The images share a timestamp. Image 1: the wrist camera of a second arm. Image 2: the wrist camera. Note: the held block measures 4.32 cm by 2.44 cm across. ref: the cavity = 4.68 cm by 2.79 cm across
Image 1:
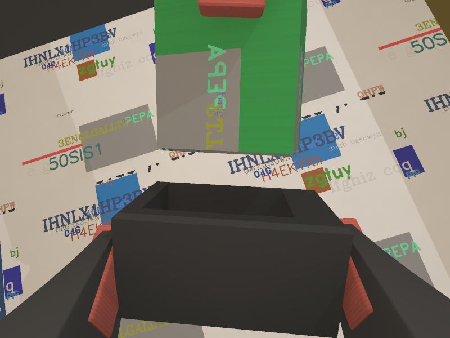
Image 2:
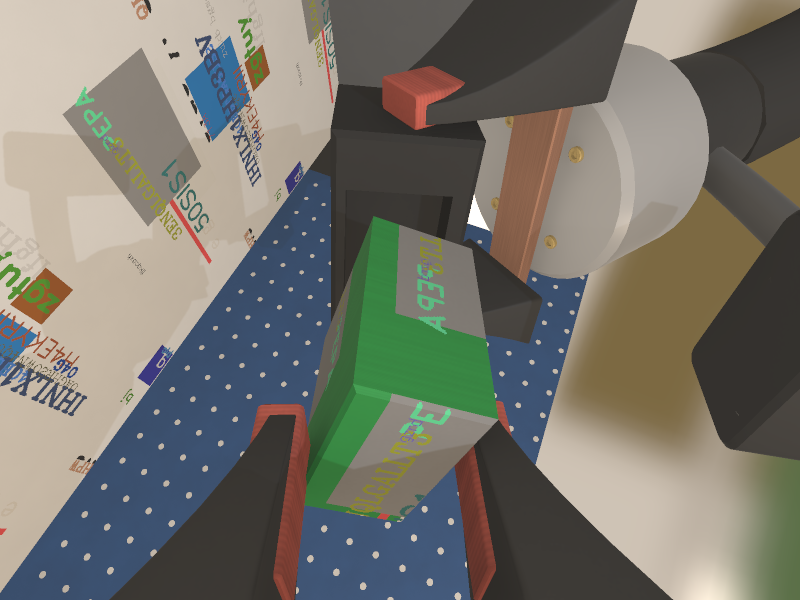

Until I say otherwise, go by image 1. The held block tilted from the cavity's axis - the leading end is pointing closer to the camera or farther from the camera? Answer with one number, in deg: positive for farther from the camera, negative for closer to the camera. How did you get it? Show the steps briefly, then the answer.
Leading end at [231, 150]
30 mm back along its center line: [233, 58]
If it were straight, that would be at [235, 57]
The difference has a component of 1.3 px farther from the camera
At about 0.62 px/mm, that's 1.3 / 0.62 = 2.1 mm
Its back end leans asin(2.1 / 30) = 4° that way, so its leading end points closer to the camera
Final answer: -4

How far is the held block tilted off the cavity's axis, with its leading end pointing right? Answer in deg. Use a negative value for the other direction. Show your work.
Leading end at [231, 150]
30 mm back along its center line: [233, 58]
If it were straight, that would be at [235, 57]
The difference has a component of 1.9 px left
At about 3.09 px/mm, that's 1.9 / 3.09 = 0.6 mm
Its back end leans asin(0.6 / 30) = 1° that way, so its leading end points right
Final answer: 1

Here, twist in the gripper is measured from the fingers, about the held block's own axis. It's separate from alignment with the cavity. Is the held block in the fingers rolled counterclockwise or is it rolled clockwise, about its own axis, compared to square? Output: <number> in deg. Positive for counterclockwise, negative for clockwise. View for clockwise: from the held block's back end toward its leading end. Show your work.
Across its leading end, its midline runs from [178, 148] to [293, 153]
Square in the fingers, that would run from [171, 149] to [292, 151]
So it's rolled about 19° clockwise
Final answer: -19

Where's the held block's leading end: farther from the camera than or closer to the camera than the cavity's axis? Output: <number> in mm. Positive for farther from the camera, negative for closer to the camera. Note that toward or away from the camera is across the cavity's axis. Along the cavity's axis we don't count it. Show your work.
Image 1: leading end at [231, 150], cavity at [221, 197]
Image 2: leading end at [391, 295], cavity at [392, 265]
Let g be the gap along the axis, d the offset away from image 1's camera, and s the offset to the right in image 1
s ≈ 3.1 mm
In image 1 it looks 16.3 mm out along the axis: 0.94 g + 0.33 d - 0.01 s = 16.3
In image 2 it looks -0.6 mm across the axis (right is positive): -1.0 d + 0.07 s = -0.6
Solving: g = 17.1 mm, d = 0.8 mm
Final answer: 0.8

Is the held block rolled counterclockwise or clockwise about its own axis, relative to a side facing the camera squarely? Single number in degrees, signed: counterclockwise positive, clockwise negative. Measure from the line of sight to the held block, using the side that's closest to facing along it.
-18

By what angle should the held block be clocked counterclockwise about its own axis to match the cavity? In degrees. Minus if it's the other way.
15
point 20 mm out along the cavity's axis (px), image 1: [223, 141]
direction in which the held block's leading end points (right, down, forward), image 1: [-0.02, 0.99, 0.15]
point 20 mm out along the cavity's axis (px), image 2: [394, 312]
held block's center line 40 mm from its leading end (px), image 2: [384, 432]
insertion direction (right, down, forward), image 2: [-0.05, -0.66, 0.75]
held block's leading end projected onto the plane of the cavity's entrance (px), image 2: [389, 256]
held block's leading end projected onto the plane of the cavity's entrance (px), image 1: [229, 197]

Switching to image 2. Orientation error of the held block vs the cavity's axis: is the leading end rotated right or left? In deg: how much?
right, 4 deg
